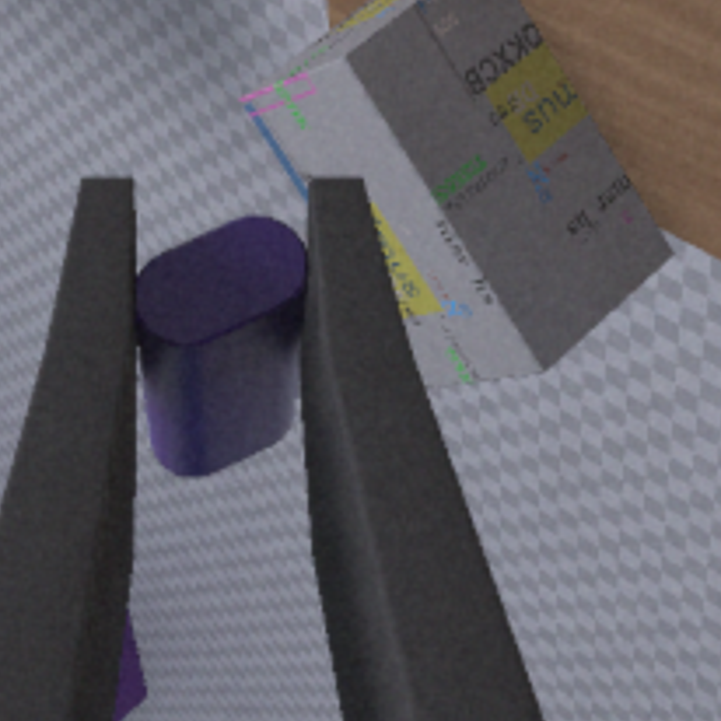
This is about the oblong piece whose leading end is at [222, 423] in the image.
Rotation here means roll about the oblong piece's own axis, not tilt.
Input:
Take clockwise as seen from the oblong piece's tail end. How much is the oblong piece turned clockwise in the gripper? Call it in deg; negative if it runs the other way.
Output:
-26
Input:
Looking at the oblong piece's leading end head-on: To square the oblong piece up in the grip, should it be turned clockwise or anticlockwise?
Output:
anticlockwise
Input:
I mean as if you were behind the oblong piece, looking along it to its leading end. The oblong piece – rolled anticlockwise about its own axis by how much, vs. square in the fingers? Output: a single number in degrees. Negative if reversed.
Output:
26
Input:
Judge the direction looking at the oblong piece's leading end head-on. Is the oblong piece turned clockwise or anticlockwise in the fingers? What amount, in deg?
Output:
clockwise, 26°
